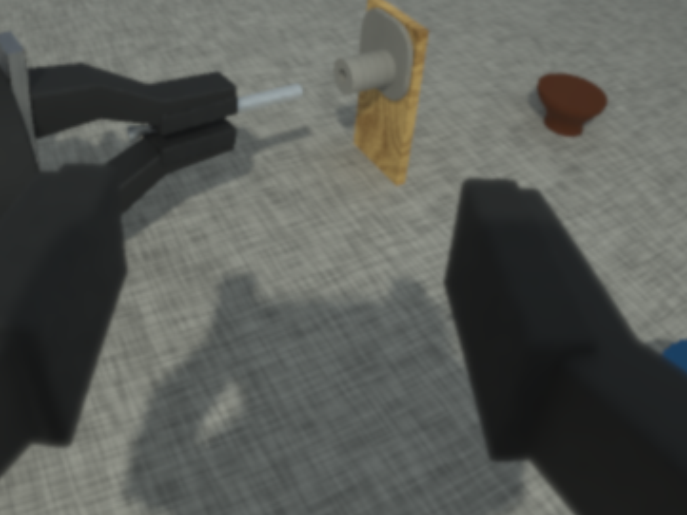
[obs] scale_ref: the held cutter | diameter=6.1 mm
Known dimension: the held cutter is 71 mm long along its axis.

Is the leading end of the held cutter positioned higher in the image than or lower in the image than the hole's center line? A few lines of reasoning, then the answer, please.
Leading end at (300, 90), hole at (342, 76)
Gap along the axis ≈ 21.9 mm
Pushed straight in, it lands at (347, 80)
Its miss has a component of 4.3 px down in the image
Scale that way ≈ 2.4 px/mm
Offset = 4.3 / 2.4 = 1.8 mm
So: Lower

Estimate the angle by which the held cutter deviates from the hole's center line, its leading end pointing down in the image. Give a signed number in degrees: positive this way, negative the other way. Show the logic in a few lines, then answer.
Leading end at (300, 90)
50 mm back along its center line: (182, 120)
If it were straight, that would be at (181, 118)
The difference has a component of 2.1 px down in the image
At about 2.67 px/mm, that's 2.1 / 2.67 = 0.8 mm
Its tail end leans asin(0.8 / 50) = 1° that way, so its leading end points up in the image
So: -1
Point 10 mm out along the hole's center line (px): (321, 81)
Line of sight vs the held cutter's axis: 64 deg
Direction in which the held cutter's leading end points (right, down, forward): [0.87, -0.27, 0.41]
